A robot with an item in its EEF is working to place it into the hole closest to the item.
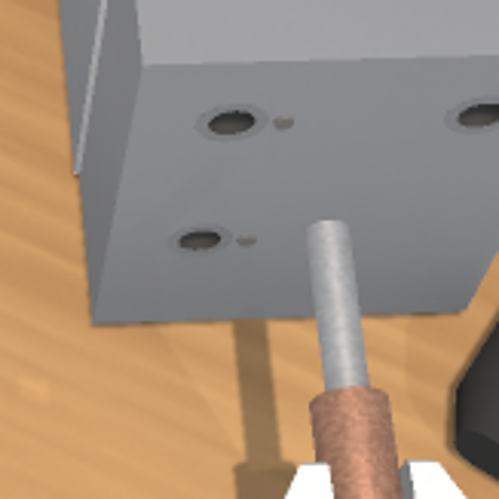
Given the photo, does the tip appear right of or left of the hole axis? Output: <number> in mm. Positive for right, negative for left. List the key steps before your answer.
Tip at [326, 224], hole at [231, 122]
Gap along the axis ≈ 14.7 mm
Pushed straight in, it lands at [305, 89]
Its miss has a component of 77.8 px right
Scale that way ≈ 10.38 px/mm
Offset = 77.8 / 10.38 = 7.5 mm
So: +7.5
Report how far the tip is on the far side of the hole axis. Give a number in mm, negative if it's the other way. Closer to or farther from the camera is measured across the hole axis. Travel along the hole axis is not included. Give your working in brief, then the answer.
Tip at [326, 224], hole at [231, 122]
Gap along the axis ≈ 14.7 mm
Pushed straight in, it lands at [305, 89]
Its miss has a component of 22.1 px towards the camera
Scale that way ≈ 5.18 px/mm
Offset = 22.1 / 5.18 = 4.3 mm
So: -4.3
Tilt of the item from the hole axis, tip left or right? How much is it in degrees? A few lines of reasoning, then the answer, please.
Tip at [326, 224]
20 mm back along its center line: [351, 423]
If it were straight, that would be at [355, 422]
The difference has a component of 3.9 px left
At about 11.42 px/mm, that's 3.9 / 11.42 = 0.3 mm
Its rear end leans asin(0.3 / 20) = 1° that way, so its tip points right
So: Right, 1°
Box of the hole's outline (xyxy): [208, 110, 255, 134]
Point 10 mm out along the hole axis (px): [243, 211]
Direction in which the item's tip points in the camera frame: [-0.03, -0.88, 0.47]
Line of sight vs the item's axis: 63°
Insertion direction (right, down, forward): [-0.05, -0.88, 0.47]
